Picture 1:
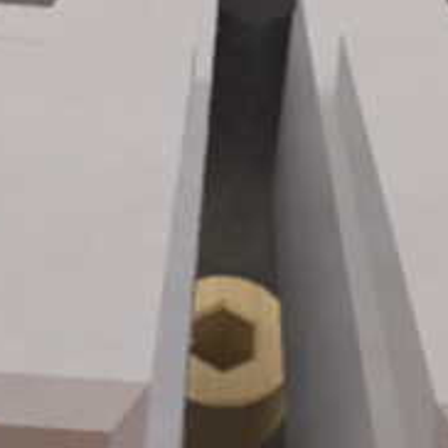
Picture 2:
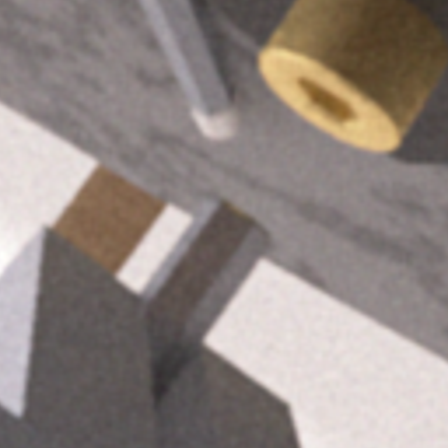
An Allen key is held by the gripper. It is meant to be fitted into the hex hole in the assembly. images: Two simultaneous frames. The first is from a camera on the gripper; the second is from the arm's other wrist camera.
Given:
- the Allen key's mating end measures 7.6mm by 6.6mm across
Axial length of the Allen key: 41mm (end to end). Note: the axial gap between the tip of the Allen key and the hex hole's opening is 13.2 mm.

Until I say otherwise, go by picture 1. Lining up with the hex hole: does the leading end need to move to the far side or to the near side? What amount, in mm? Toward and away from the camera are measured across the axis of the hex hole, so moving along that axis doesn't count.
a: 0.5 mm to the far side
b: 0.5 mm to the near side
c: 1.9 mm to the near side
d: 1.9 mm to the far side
c
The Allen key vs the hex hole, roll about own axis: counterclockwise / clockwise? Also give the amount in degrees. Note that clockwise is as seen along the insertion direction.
Clockwise, 1°
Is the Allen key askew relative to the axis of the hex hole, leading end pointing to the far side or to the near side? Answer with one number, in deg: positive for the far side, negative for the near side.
0
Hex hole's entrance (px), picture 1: [223, 335]
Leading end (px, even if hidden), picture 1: [231, 243]
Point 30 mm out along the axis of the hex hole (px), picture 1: [242, 146]
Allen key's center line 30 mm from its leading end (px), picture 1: [252, 28]
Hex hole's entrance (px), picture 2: [325, 104]
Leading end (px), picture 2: [241, 217]
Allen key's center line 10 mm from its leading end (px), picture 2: [180, 304]
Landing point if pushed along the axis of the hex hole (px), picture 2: [317, 105]
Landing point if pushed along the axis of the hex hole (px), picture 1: [223, 320]
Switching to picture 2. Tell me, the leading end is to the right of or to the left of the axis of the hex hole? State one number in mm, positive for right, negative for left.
-0.6
